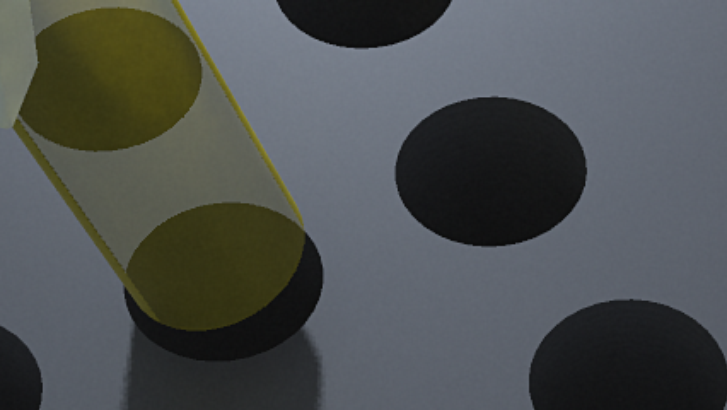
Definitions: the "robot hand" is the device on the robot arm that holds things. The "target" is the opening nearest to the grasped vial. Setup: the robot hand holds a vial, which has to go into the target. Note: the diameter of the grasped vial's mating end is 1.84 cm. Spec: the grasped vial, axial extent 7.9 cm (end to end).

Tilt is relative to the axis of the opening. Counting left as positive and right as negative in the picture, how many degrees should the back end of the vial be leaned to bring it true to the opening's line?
-13°
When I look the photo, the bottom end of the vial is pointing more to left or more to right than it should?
right
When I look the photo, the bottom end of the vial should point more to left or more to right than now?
left
